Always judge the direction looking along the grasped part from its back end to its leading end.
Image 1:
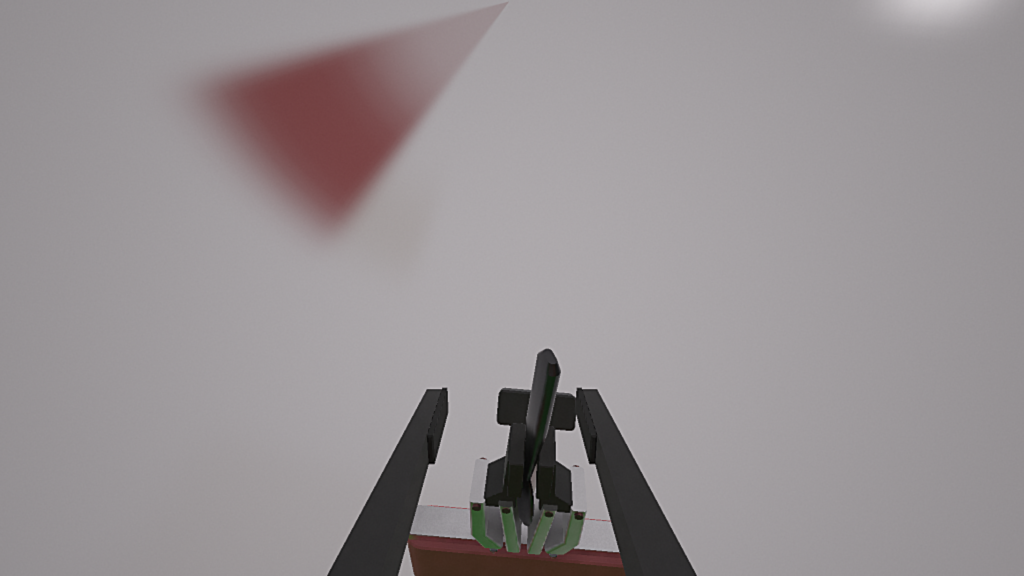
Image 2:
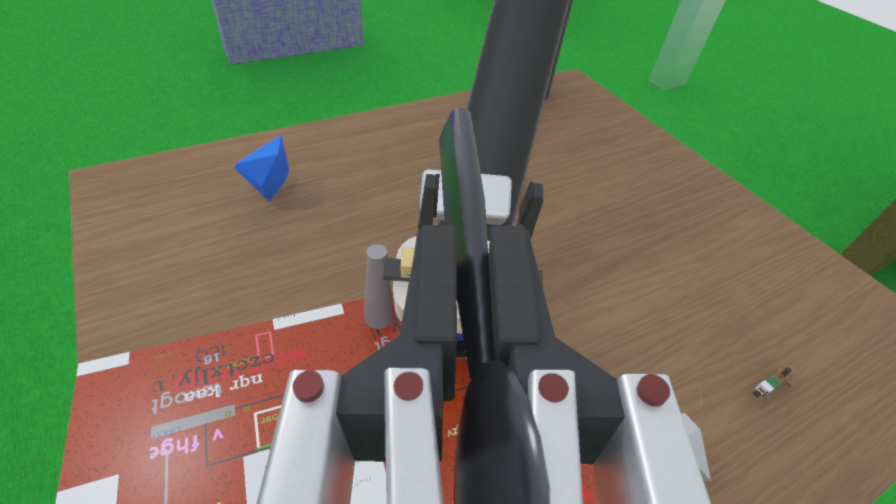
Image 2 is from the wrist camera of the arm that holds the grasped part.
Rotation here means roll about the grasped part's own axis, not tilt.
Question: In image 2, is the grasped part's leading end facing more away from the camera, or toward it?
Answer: Away
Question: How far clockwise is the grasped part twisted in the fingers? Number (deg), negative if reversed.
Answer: 23
